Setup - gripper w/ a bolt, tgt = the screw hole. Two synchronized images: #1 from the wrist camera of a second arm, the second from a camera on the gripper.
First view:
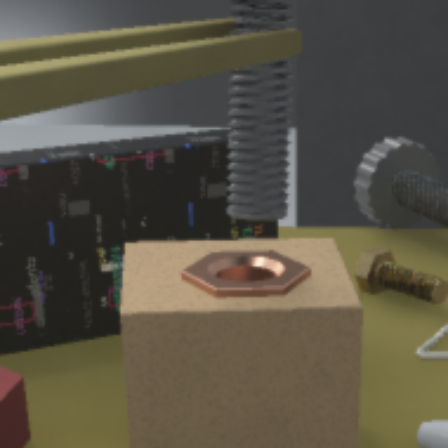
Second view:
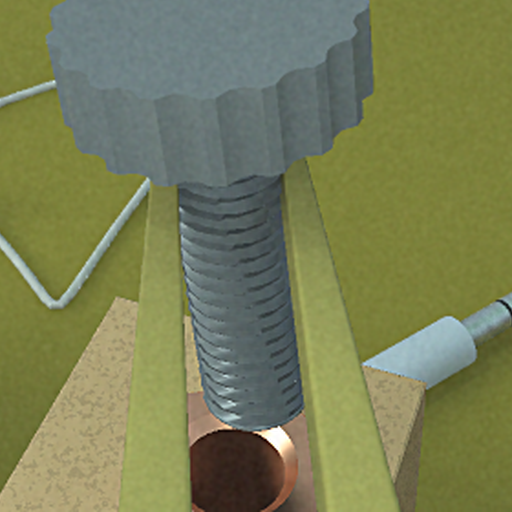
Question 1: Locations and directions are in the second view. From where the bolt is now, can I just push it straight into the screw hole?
No. Tilt the bolt's top 4 degrees right and 4 degrees closer to the camera, pivoting on its tip. Move the bolt 4.3 mm left and 1.4 mm closer to the camera. Then push it straight in.
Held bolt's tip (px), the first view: (257,215)
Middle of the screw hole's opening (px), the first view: (246,268)
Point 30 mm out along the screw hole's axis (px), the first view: (244,152)
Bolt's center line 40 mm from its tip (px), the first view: (261,45)
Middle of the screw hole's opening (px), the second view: (231,464)
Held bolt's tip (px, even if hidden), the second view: (257,392)
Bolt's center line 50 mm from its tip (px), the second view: (219,114)
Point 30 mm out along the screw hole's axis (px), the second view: (225,332)
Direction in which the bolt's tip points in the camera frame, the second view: [0.15, 0.83, 0.54]
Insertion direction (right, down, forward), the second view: [0.08, 0.79, 0.60]
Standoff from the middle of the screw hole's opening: 15.1 mm
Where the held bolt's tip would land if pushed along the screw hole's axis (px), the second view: (259,455)
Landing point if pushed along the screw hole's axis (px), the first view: (258,272)
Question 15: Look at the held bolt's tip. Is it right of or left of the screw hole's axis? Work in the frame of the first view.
Right
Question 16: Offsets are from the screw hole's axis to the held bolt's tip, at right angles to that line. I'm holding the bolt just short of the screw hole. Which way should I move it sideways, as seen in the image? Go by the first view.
Left.
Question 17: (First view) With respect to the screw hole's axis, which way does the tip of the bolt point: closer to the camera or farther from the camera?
Closer
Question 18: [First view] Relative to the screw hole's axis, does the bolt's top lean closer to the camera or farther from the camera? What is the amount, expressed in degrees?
Farther, 5 degrees
